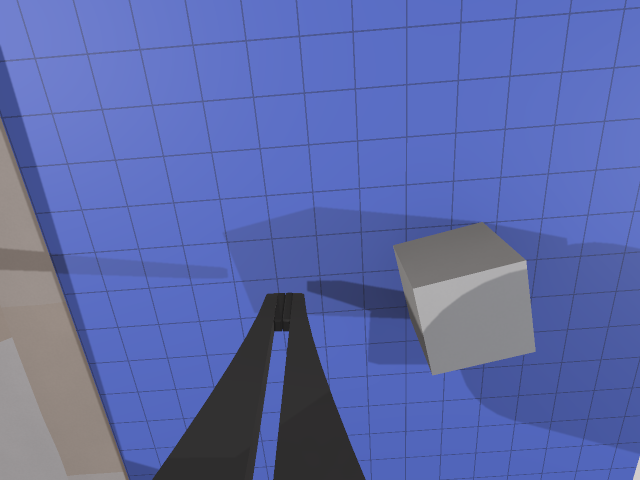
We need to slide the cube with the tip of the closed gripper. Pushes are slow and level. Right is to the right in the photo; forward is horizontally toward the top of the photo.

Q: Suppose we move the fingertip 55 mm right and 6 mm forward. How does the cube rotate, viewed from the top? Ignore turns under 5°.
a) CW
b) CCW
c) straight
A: a

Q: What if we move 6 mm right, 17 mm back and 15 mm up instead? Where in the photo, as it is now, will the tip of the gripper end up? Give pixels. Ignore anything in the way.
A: [302, 366]

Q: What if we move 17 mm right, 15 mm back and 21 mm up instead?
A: [337, 372]
